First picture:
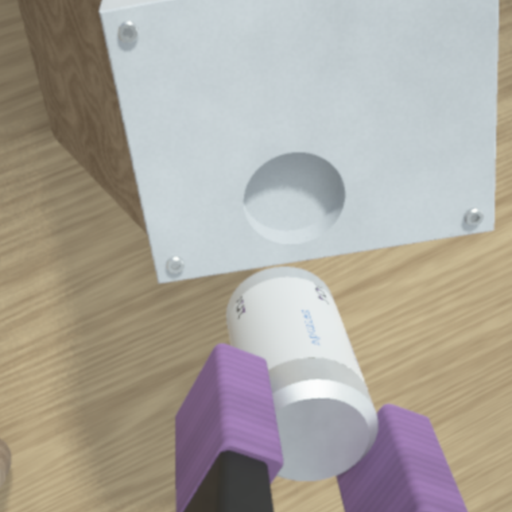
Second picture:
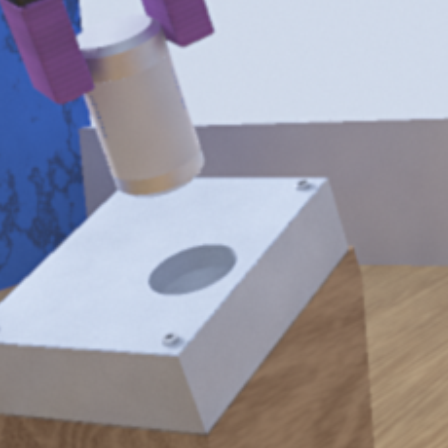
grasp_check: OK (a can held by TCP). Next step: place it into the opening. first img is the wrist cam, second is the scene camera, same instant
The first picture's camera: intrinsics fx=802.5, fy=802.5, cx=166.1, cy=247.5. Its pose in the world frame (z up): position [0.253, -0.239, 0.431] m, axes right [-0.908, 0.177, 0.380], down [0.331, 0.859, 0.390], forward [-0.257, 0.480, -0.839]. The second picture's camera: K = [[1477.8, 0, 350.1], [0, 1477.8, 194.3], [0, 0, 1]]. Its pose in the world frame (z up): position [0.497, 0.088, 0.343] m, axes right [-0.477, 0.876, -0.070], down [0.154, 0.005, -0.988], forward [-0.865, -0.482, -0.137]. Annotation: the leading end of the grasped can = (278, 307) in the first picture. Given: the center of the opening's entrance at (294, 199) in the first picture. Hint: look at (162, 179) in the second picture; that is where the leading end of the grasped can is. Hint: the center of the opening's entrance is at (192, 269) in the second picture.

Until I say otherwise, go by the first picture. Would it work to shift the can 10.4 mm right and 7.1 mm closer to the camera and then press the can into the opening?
Yes. It's already straight, so go ahead.
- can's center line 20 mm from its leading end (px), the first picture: (293, 363)
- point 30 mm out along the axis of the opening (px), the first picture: (314, 258)
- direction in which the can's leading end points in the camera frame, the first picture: [-0.02, -0.49, 0.87]
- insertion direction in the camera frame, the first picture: [-0.01, -0.49, 0.87]
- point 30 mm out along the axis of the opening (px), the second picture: (159, 175)
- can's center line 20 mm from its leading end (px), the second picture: (139, 110)
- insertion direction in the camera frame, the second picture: [0.24, 0.86, 0.45]
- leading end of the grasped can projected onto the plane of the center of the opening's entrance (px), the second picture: (201, 289)
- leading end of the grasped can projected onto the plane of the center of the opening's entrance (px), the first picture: (261, 234)
